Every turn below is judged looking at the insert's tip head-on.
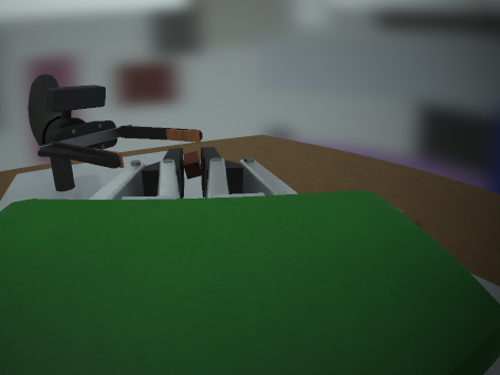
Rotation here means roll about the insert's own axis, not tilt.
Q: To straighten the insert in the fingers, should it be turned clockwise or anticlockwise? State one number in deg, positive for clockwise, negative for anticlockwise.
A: -14

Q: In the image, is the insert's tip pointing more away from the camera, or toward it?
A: Away
